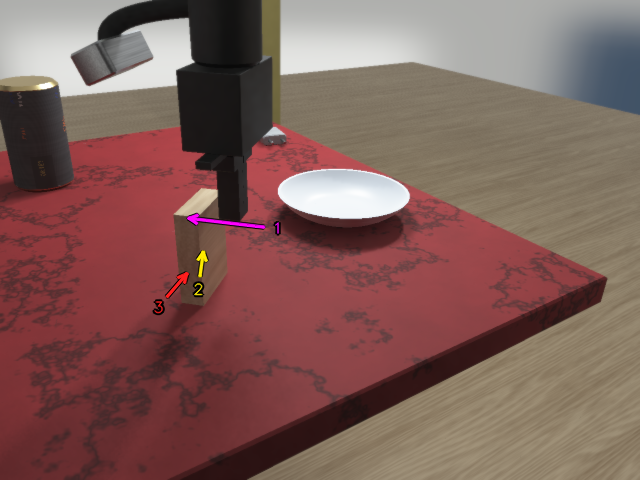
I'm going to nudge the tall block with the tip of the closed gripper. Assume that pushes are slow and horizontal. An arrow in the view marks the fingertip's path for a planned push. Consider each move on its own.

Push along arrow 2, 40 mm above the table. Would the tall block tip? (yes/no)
no

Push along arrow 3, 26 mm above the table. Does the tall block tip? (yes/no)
no
